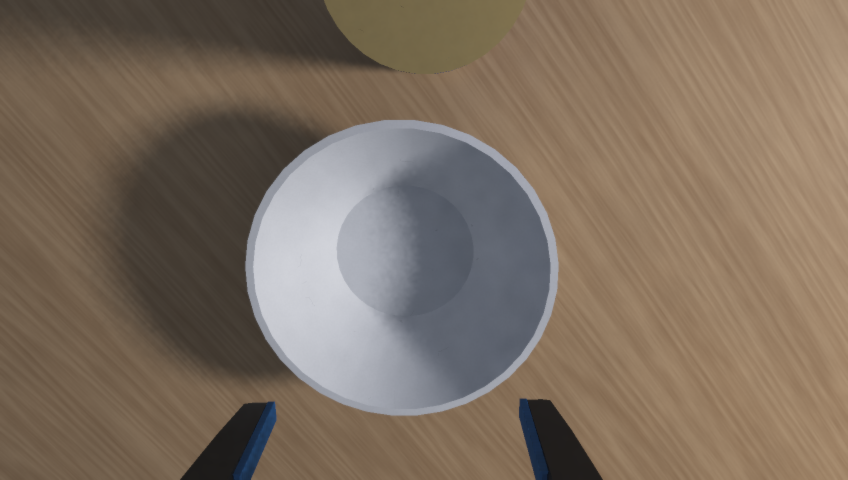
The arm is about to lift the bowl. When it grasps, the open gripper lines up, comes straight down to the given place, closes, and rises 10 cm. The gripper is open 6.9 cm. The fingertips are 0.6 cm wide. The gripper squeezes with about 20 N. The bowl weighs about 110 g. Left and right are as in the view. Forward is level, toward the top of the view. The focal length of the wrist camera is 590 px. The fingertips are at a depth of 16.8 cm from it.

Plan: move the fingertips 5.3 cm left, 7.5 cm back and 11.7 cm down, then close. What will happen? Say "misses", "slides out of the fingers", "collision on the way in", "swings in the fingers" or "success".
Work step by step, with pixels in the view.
Open fingertips: (238, 411) and (373, 410)
Their height above the table: 2.4 cm
Way in: clear.
Between the pads: nothing. They close 0.8 cm to the side of it.
Answer: misses

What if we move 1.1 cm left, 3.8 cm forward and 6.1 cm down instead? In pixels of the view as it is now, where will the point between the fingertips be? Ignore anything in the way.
(373, 226)

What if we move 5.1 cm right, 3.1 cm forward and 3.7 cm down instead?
(556, 265)

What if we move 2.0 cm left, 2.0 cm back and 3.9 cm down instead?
(347, 397)

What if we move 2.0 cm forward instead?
(396, 345)
